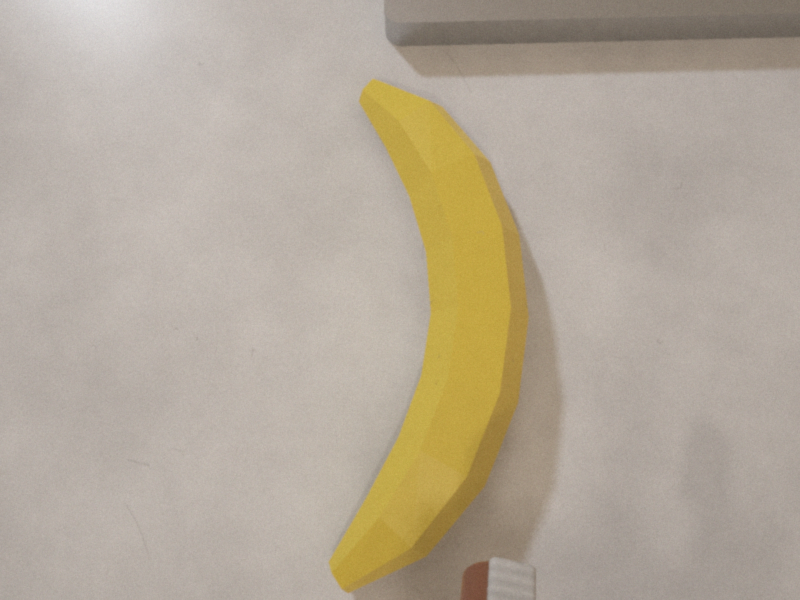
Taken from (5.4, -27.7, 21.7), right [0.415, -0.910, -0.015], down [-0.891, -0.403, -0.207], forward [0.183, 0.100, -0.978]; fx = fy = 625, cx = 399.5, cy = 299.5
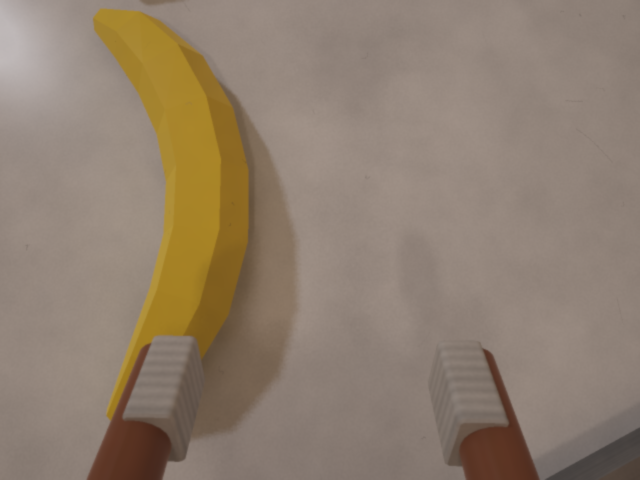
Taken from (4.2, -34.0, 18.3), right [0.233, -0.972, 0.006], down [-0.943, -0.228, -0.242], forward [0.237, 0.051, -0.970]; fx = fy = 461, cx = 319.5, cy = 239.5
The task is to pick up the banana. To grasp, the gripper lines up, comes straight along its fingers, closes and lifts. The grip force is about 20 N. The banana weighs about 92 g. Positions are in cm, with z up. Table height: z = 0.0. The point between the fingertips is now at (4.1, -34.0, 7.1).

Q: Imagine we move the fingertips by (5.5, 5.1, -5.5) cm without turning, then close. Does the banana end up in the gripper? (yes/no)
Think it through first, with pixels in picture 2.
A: Open fingertips: (151, 181) and (292, 183)
Their height above the table: 1.6 cm
Way in: clear.
The fingers overlap it by 2.6 cm from their tips.
Width at the pads: 3.2 cm
Once gripped, the pads press on it about 5° from head-on.
Weight: about 92 g
Center of mass: (182, 180)
The pads can hold that.
Answer: yes

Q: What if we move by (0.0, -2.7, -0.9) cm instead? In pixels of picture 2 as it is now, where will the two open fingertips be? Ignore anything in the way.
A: (315, 385) and (531, 389)

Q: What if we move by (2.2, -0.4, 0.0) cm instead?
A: (242, 272) and (462, 276)

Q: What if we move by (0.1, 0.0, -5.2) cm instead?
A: (239, 355) and (395, 357)

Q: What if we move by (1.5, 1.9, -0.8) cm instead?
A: (155, 283) and (362, 286)

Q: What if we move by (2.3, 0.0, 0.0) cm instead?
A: (229, 264) and (448, 268)

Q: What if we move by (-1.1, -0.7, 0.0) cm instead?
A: (216, 413) and (452, 417)
